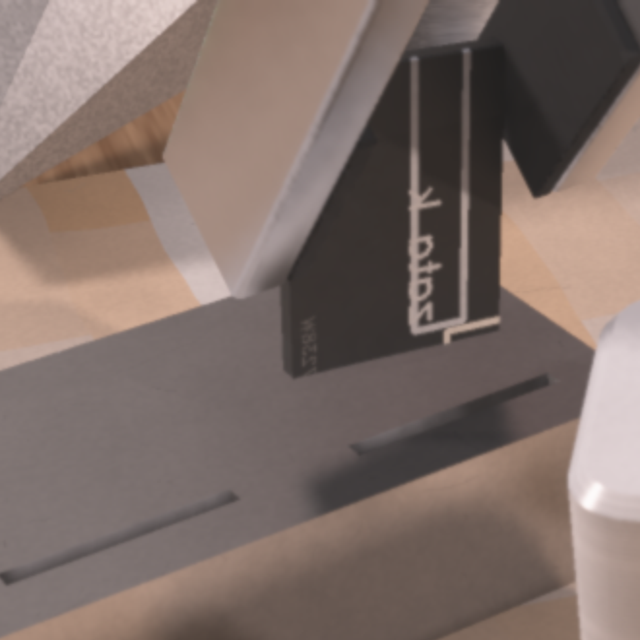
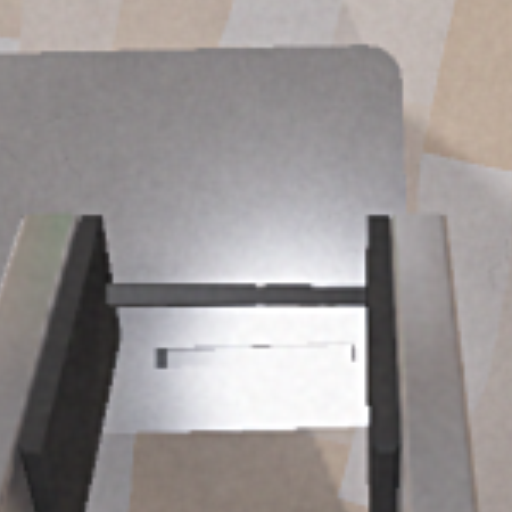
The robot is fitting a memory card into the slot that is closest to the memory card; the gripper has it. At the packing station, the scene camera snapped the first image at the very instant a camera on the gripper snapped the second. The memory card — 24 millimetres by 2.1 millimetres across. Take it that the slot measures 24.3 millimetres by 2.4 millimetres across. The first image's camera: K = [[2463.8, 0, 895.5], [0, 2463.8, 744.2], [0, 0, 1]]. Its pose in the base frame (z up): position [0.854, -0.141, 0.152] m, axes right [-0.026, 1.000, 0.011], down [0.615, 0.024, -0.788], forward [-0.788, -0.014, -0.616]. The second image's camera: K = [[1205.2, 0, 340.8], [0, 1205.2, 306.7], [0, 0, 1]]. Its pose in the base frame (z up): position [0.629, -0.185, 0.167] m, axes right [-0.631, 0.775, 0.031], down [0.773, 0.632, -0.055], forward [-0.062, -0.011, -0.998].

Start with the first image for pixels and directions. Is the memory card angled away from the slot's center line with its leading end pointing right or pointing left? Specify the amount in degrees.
left, 6°
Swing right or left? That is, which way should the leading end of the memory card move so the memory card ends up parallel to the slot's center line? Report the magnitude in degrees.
right, 6°
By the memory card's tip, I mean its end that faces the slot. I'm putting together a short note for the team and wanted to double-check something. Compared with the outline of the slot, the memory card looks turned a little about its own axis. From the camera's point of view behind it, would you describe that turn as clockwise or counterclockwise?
Clockwise
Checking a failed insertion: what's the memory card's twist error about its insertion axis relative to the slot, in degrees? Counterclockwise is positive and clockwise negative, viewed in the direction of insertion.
-2°
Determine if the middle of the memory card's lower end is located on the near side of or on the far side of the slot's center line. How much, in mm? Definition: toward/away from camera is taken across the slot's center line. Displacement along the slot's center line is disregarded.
far side, 5 mm
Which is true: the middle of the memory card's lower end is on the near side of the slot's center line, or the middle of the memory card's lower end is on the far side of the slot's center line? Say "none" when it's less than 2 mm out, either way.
far side
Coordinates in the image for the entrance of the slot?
(456, 412)
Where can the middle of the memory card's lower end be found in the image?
(393, 351)
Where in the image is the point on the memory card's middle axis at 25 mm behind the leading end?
(392, 125)
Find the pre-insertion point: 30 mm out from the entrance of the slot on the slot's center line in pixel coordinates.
(425, 144)
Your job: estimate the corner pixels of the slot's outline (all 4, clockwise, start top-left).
(347, 445), (547, 372), (560, 381), (359, 455)
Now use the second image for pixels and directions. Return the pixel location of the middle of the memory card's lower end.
(227, 298)
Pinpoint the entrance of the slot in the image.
(256, 355)
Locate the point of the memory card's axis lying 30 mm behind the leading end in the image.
(238, 295)
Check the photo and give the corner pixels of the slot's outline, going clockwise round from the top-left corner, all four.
(155, 348), (355, 342), (356, 362), (155, 368)
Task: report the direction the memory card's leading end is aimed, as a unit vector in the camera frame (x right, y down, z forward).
[-0.13, 0.00, 0.99]
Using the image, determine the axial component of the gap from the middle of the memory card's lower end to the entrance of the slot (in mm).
5 mm
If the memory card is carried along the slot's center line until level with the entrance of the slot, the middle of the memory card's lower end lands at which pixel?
(230, 301)
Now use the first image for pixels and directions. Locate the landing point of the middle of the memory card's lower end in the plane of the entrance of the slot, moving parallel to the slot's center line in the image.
(399, 396)
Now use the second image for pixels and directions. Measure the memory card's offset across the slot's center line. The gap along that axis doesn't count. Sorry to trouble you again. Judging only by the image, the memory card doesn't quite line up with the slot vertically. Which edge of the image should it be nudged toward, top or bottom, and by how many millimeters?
Bottom, 7 mm
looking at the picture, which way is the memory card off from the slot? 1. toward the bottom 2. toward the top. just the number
2
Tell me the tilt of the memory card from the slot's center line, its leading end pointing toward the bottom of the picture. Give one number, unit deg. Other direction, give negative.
-3
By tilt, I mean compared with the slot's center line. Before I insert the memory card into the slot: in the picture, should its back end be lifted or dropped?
Lifted
